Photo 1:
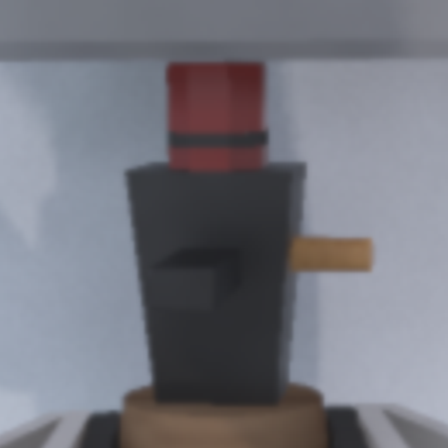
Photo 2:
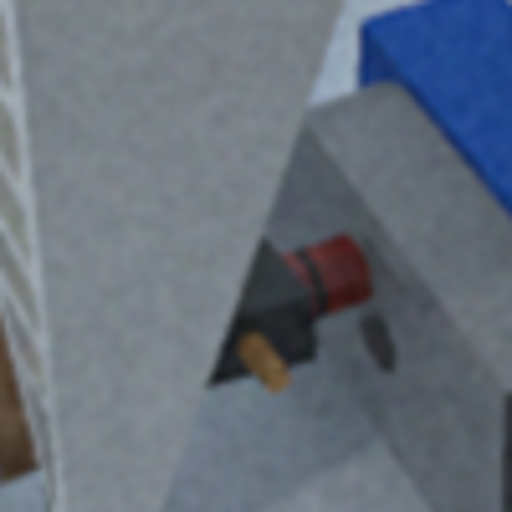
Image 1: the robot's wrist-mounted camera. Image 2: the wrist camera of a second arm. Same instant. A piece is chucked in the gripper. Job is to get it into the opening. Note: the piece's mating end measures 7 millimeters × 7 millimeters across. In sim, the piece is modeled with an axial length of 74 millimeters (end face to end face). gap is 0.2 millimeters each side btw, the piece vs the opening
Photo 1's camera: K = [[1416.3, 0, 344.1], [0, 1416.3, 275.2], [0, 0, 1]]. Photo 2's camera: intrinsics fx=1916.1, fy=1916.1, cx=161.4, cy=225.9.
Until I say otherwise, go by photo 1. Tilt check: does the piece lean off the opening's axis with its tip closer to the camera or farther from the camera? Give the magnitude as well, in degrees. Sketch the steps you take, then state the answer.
If it were straight, the piece would be seen about 90° from end-on
It's seen about 90° from end-on
Its rear end leans 90 - 90 = 0°
Final answer: 0°
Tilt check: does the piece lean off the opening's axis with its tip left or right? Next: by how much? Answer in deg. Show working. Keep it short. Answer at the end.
Tip at [216, 62]
20 mm back along its center line: [221, 330]
If it were straight, that would be at [221, 330]
The difference has a component of 0.0 px left
At about 13.32 px/mm, that's 0.0 / 13.32 = 0.0 mm
Its rear end leans asin(0.0 / 20) = 0° that way
Final answer: 0°
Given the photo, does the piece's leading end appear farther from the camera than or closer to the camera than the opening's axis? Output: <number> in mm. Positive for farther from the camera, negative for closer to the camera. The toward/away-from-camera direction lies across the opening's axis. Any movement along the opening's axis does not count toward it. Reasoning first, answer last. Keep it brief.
Photo 1: tip at [216, 62], opening at [277, 60]
Photo 2: tip at [356, 268], opening at [377, 337]
Let g be the gap along the axis, d the offset away from photo 1's camera, and s the offset to the right in photo 1
s ≈ -4.5 mm
In photo 1 it looks 0.1 mm out along the axis: 1.0 g = 0.1
In photo 2 it looks -7.0 mm across the axis (down is positive): 0.61 d + 0.79 s = -7.0
Solving: g = 0.1 mm, d = -5.6 mm
Final answer: -5.6
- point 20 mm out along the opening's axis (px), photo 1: [280, 314]
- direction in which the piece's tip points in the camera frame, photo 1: [-0.01, -0.99, -0.15]
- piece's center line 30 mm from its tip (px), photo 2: [72, 369]
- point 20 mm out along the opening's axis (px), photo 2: [192, 405]
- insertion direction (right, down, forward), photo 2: [0.91, -0.31, 0.27]
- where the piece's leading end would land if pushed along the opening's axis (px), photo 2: [357, 267]
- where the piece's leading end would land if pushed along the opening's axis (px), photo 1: [216, 60]
